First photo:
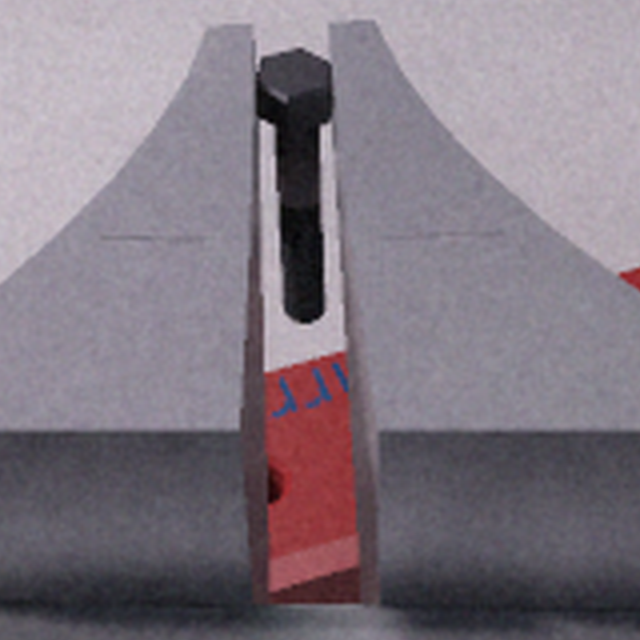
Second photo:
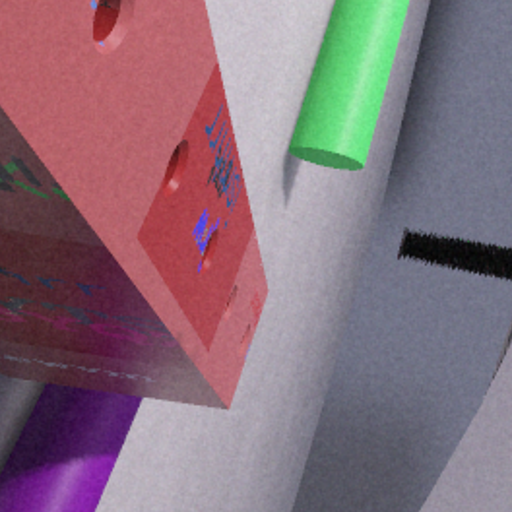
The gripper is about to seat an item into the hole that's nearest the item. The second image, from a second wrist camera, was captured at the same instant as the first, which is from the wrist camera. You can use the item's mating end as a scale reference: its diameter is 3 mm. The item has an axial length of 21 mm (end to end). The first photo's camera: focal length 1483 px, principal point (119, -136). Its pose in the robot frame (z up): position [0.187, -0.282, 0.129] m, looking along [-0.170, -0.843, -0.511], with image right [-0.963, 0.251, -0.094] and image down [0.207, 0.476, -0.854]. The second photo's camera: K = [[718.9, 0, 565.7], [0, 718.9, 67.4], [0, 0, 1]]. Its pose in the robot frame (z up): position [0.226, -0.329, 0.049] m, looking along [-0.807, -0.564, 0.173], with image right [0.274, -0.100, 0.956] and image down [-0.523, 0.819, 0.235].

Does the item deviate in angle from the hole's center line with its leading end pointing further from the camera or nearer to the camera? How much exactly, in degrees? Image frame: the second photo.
0°
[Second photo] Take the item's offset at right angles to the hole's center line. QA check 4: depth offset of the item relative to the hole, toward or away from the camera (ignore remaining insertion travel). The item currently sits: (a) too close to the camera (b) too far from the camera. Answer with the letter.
b
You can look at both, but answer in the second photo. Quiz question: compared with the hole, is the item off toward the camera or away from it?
Away from it
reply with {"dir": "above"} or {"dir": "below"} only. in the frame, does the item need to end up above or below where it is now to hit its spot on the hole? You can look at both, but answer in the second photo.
{"dir": "above"}
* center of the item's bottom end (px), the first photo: (304, 308)
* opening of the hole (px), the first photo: (261, 480)
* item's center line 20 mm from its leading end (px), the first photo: (294, 82)
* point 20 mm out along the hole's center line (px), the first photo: (248, 293)
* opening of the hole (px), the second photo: (176, 168)
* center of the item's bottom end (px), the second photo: (400, 242)
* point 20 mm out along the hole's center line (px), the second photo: (425, 218)
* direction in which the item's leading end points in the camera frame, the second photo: [-0.96, -0.24, -0.17]
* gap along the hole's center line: 19 mm
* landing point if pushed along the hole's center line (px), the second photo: (177, 199)
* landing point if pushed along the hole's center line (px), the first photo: (311, 481)
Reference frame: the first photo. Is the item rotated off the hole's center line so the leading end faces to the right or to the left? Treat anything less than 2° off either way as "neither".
neither
